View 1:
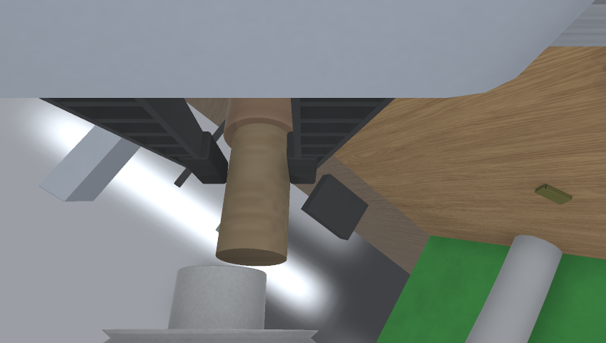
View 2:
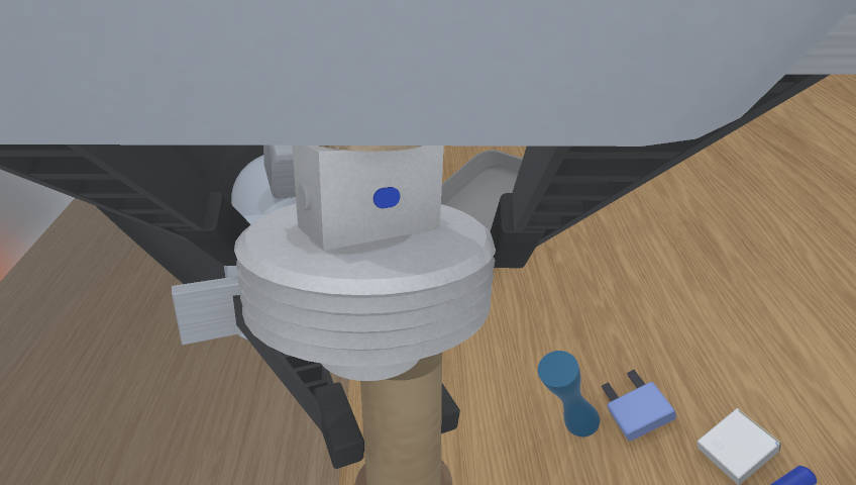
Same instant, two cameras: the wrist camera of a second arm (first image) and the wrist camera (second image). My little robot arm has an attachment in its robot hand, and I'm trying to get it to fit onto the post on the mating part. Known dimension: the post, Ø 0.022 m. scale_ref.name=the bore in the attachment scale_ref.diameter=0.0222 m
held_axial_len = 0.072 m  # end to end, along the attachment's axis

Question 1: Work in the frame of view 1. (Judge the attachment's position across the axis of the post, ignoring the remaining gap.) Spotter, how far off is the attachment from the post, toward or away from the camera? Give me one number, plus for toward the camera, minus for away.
-2.0 mm
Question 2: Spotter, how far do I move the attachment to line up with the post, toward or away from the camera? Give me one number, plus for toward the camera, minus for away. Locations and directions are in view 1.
+2.0 mm
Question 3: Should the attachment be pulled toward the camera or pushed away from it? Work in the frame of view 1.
pulled
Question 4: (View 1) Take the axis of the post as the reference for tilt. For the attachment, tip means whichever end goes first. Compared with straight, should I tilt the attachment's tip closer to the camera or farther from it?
Farther from the camera.
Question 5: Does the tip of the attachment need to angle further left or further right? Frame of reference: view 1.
Further right
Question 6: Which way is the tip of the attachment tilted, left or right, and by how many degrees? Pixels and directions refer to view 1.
Left, 1.6 degrees
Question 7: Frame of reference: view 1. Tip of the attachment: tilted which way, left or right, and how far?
1.6° to the left
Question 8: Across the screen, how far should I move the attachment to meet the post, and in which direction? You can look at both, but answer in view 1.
8.1 mm to the right
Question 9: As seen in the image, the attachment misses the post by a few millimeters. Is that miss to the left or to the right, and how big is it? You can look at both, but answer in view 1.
To the left, 8.1 mm
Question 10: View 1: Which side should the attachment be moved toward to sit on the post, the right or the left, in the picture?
right
